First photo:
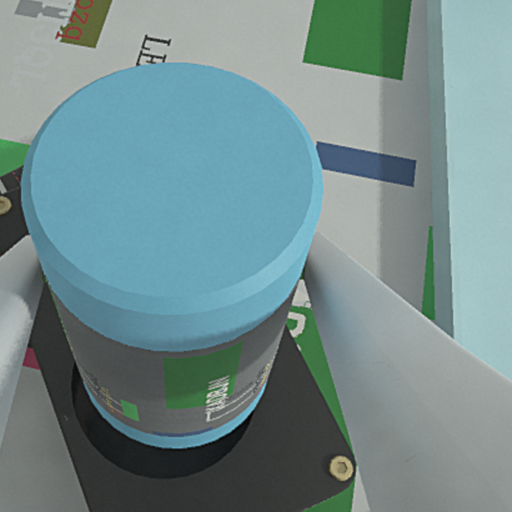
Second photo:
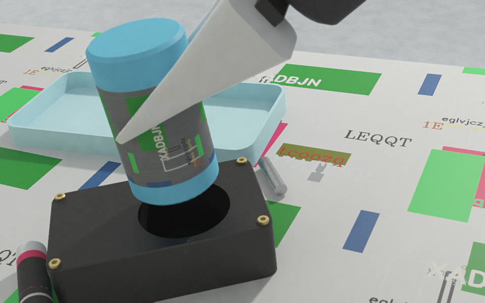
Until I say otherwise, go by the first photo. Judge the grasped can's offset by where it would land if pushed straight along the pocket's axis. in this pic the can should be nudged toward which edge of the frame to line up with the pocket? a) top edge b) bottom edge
b
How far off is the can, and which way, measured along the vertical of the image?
3 mm toward the top
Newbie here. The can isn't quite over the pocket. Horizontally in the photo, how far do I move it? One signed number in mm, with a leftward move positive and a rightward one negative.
+3 mm
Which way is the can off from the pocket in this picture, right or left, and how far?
Right, 3 mm
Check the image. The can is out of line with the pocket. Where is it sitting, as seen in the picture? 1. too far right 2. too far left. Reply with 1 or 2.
1
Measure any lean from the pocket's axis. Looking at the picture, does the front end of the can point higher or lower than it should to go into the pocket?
lower
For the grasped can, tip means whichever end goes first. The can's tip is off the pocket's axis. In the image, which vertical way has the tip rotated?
Down
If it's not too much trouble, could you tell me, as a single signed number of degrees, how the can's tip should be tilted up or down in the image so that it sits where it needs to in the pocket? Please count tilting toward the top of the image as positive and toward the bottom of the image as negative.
+5°
